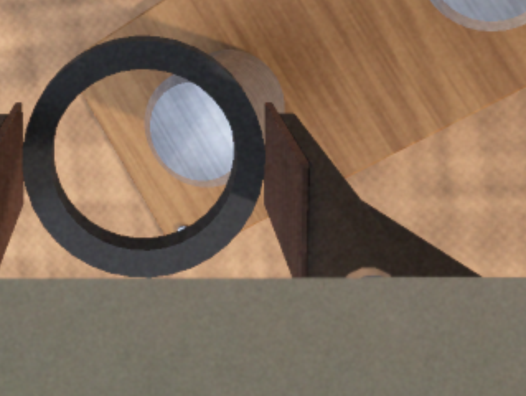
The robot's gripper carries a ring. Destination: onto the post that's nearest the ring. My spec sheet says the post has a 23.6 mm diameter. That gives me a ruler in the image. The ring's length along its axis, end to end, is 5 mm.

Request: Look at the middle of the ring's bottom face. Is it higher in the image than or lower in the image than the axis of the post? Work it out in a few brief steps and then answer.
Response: Leading end at (143, 151), post at (196, 131)
Gap along the axis ≈ 19.9 mm
Pushed straight on, it lands at (181, 122)
Its miss has a component of 7.4 px toward the top of the picture
Scale that way ≈ 5.0 px/mm
Offset = 7.4 / 5.0 = 1.5 mm
Answer: higher
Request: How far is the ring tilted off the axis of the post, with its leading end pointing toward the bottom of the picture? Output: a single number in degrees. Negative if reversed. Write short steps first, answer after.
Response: Leading end at (143, 151)
10 mm back along its center line: (143, 169)
If it were straight, that would be at (121, 168)
The difference has a component of 0.1 px toward the bottom of the picture
At about 5.96 px/mm, that's 0.1 / 5.96 = 0.0 mm
Its back end leans asin(0.0 / 10) = 0° that way
Answer: 0
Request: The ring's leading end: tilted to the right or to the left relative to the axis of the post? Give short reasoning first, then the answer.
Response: Leading end at (143, 151)
10 mm back along its center line: (143, 169)
If it were straight, that would be at (121, 168)
The difference has a component of 21.1 px to the right
At about 5.71 px/mm, that's 21.1 / 5.71 = 3.7 mm
Its back end leans asin(3.7 / 10) = 22° that way, so its leading end points to the left
Answer: left
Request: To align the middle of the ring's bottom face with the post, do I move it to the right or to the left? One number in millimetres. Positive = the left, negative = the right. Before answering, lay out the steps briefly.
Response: Leading end at (143, 151), post at (196, 131)
Gap along the axis ≈ 19.9 mm
Pushed straight on, it lands at (181, 122)
Its miss has a component of 15.8 px to the left
Scale that way ≈ 4.88 px/mm
Offset = 15.8 / 4.88 = 3.2 mm
Answer: -3.2
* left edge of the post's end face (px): (150, 126)
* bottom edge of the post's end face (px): (196, 180)
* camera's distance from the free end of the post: 16.9 cm
